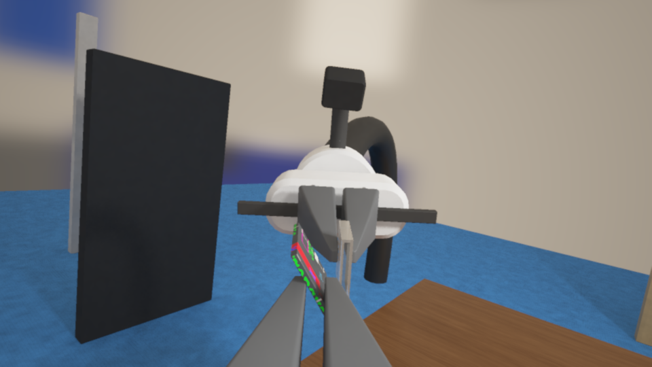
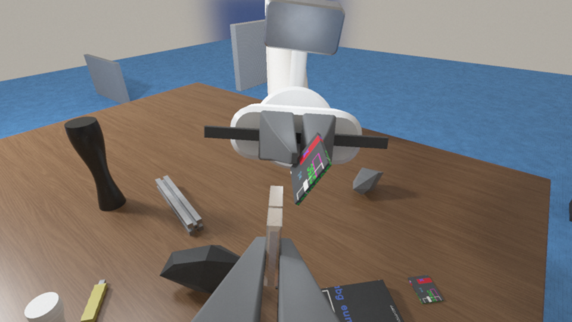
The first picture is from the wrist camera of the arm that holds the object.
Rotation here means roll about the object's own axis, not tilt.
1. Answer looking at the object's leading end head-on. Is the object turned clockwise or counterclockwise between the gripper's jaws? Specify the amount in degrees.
29.7° clockwise
